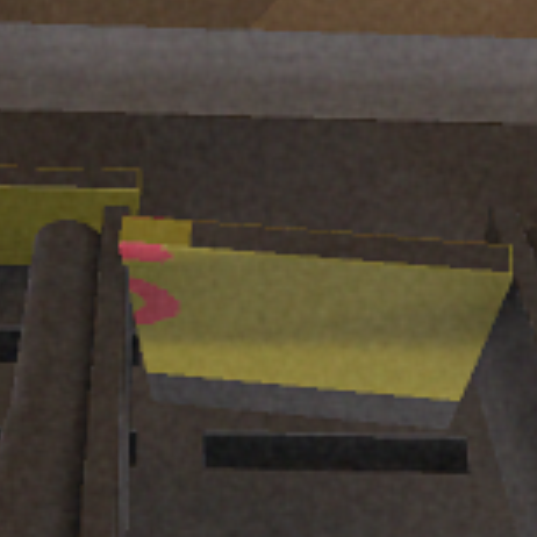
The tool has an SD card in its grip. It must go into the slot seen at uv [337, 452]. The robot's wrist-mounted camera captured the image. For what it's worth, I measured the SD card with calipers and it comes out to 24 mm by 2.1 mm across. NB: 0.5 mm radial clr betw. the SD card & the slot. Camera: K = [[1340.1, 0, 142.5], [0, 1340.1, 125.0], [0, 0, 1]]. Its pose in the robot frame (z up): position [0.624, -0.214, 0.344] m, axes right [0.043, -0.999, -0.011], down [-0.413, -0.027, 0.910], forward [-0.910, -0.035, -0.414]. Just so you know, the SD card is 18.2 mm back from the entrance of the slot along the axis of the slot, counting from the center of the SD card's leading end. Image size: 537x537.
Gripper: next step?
Swing the SD card's back end 7° right and 5° down in the image, pivoting on its leading end. Roll it 6° counterclockwise, as seen from its back end. Shift the SD card 0.0063 m right. Then slide it straight in.
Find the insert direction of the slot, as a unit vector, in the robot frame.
[-1.00, 0.00, 0.00]
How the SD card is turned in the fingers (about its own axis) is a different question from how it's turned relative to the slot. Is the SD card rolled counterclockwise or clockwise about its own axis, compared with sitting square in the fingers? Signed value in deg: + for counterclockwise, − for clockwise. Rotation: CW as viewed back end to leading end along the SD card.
-6
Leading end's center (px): (298, 403)
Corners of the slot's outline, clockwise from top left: (204, 432), (466, 437), (469, 471), (205, 466)
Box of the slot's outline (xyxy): [204, 432, 469, 471]
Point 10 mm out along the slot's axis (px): (356, 430)
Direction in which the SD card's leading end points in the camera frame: [0.07, 0.49, 0.87]
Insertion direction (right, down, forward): [-0.04, 0.41, 0.91]
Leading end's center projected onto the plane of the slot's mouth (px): (270, 446)
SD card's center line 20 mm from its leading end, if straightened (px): (342, 338)
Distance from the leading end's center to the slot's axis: 0.0063 m
